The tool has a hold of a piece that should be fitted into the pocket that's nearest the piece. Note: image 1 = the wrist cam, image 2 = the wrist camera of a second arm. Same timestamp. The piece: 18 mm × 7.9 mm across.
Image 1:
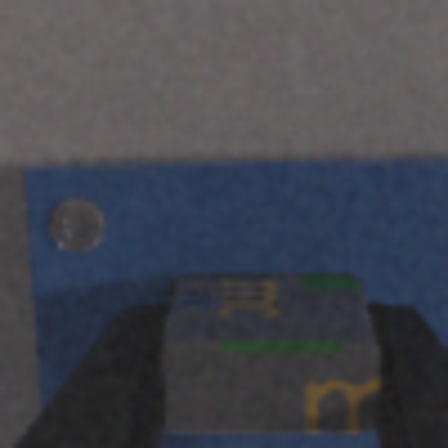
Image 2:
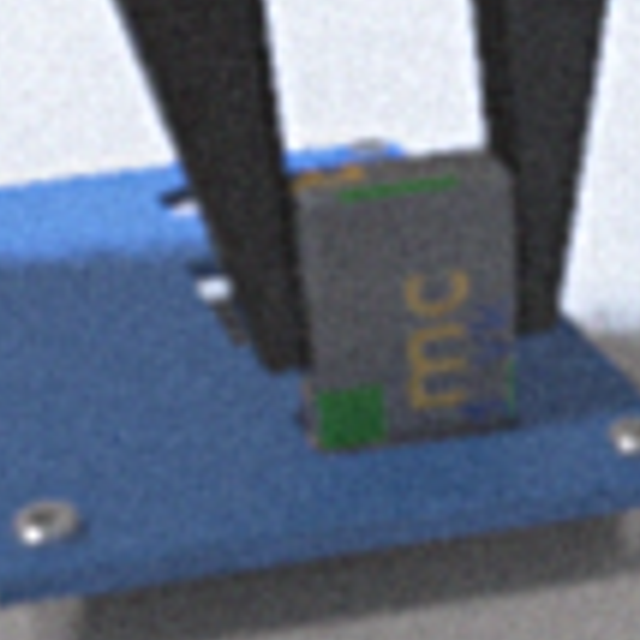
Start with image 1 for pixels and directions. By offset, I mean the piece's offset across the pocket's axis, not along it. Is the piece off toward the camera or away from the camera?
toward the camera

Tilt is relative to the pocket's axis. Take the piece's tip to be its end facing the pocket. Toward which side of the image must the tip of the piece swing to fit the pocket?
Right
